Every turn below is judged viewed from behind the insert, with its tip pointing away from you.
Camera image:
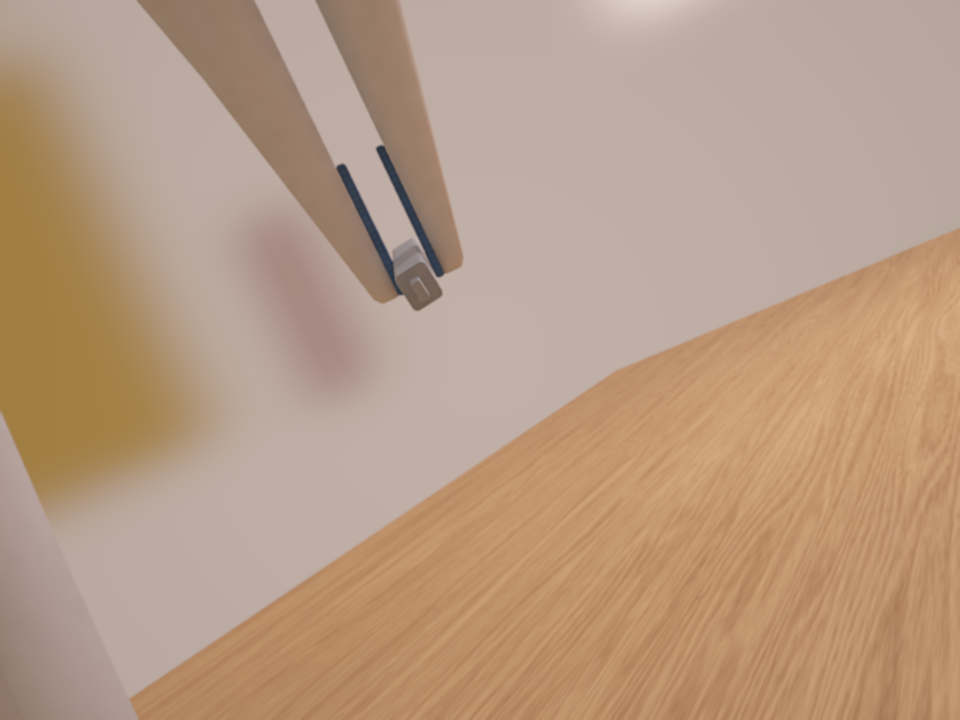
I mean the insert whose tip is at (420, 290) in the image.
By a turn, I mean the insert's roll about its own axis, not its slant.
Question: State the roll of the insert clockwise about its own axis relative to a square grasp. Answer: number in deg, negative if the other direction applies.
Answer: 7

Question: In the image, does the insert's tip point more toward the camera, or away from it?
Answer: toward
